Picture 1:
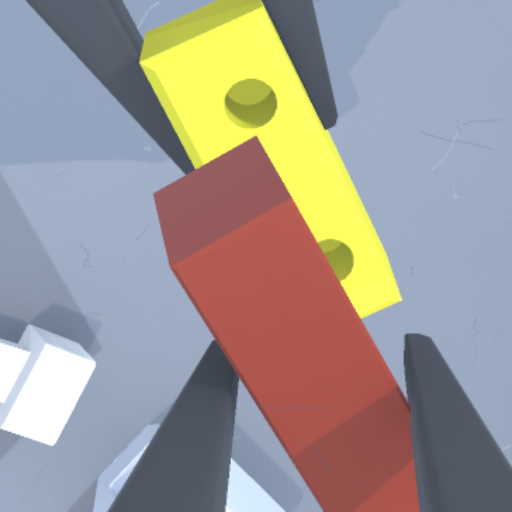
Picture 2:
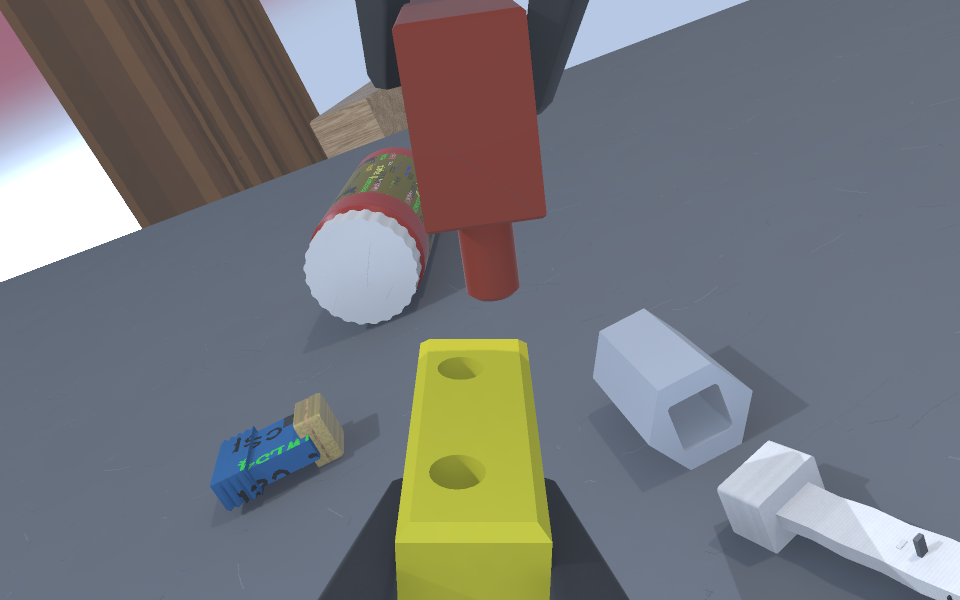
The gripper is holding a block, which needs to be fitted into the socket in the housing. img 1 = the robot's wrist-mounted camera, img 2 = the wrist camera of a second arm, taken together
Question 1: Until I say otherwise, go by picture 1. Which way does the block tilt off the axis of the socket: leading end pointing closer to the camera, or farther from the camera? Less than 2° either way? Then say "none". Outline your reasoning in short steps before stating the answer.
If it were straight, the block would be seen about 27° from end-on
It's seen about 26° from end-on
Its rear end leans 27 - 26 = 1° closer to the camera, so its leading end points farther from the camera
Answer: none
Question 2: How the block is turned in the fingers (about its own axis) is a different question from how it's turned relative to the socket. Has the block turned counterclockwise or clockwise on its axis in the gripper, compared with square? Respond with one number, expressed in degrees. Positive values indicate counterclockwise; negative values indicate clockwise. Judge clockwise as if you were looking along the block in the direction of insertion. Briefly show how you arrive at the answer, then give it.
Across its leading end, its midline runs from (256, 291) to (299, 266)
Square in the fingers, that would run from (254, 281) to (302, 276)
So it's rolled about 27° counterclockwise
Answer: 27
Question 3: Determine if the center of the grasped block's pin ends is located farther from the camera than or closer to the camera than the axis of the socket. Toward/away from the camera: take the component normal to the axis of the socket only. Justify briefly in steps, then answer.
Picture 1: leading end at (278, 278), socket at (291, 185)
Picture 2: leading end at (486, 251), socket at (459, 414)
Let g be the gap along the axis, d the offset away from picture 1's camera, and s the offset to the right in picture 1
s ≈ -3.6 mm
In picture 1 it looks 11.1 mm out along the axis: 0.38 g + 0.92 d + 0.03 s = 11.1
In picture 2 it looks 21.6 mm out along the axis: 0.84 g + 0.52 d + 0.16 s = 21.6
Solving: g = 25.3 mm, d = 1.7 mm
Answer: farther
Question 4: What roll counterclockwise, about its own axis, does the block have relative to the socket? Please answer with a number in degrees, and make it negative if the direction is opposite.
3
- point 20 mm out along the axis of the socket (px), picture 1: (301, 244)
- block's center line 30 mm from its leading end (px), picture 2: (454, 16)
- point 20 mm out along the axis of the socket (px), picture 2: (458, 289)
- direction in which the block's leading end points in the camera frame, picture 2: [0.13, 0.90, 0.41]
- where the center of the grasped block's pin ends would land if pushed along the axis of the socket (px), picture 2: (485, 412)
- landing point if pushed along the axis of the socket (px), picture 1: (268, 198)
